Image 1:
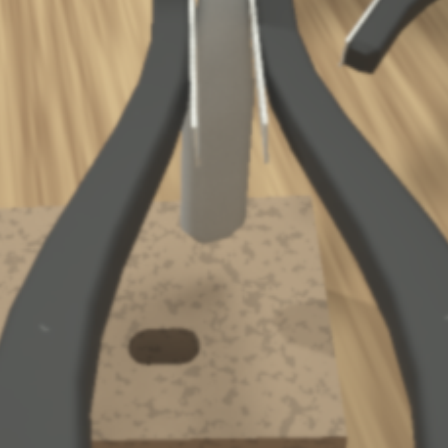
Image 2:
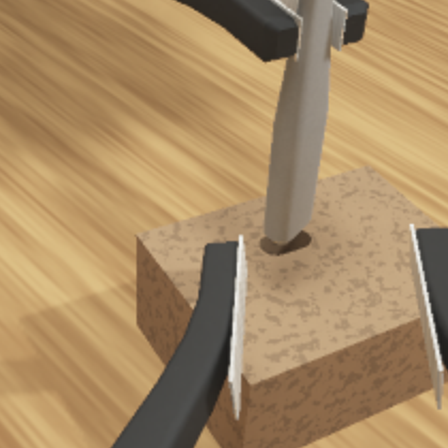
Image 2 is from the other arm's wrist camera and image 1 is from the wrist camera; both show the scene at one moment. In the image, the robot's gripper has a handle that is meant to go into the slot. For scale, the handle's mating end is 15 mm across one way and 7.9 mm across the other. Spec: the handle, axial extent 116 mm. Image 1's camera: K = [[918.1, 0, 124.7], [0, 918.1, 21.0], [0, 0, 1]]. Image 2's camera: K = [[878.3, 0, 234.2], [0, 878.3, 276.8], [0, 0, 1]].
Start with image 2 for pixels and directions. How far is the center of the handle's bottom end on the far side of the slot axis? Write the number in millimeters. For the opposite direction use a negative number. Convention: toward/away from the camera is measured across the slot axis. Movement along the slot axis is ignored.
-20.1

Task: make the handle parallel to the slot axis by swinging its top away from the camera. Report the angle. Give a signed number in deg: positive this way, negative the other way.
8

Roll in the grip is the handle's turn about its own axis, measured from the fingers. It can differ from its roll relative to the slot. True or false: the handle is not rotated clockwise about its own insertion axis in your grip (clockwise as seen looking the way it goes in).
True

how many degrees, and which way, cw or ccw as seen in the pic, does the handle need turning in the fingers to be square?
20° cw

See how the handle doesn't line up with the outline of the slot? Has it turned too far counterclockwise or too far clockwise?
counterclockwise

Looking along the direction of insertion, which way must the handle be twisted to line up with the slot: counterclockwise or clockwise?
clockwise
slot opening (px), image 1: (164, 346)
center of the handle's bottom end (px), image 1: (212, 233)
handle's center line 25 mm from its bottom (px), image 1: (216, 146)
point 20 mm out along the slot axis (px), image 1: (155, 291)
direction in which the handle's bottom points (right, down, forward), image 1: [0.02, 0.85, 0.53]
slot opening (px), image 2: (285, 241)
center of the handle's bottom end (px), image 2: (286, 233)
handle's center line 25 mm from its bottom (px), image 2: (295, 160)
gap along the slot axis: 18.9 mm
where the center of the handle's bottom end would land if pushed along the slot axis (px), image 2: (278, 287)
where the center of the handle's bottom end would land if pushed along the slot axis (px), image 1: (217, 285)

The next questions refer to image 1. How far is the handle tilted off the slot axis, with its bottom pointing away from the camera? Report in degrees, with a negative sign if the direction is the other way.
-5
